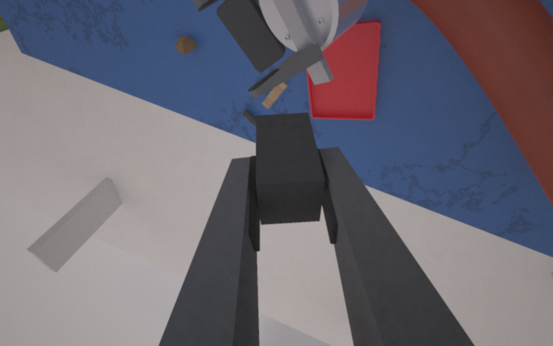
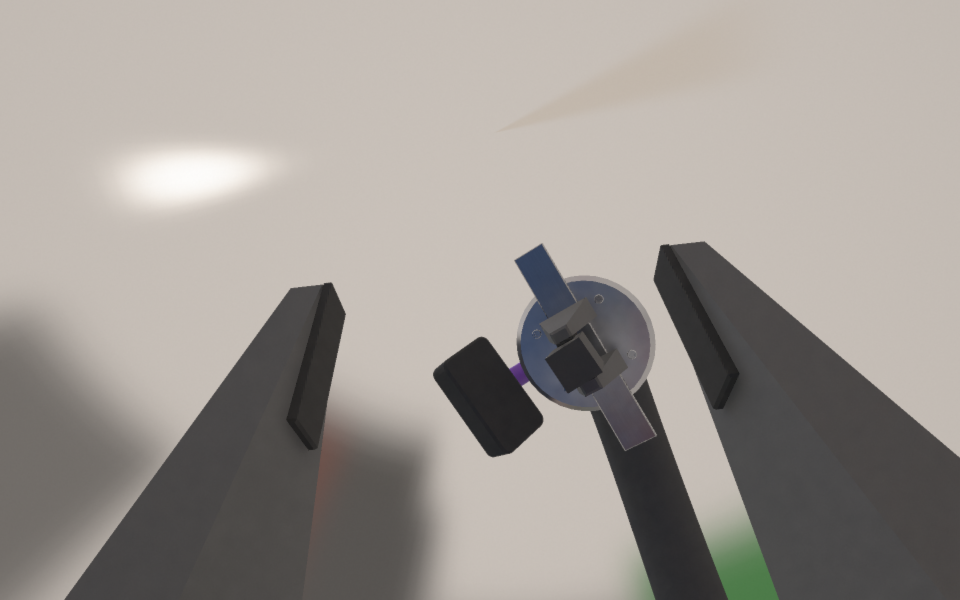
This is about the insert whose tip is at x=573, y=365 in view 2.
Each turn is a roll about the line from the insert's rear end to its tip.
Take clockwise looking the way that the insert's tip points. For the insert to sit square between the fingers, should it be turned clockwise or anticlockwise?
Anticlockwise
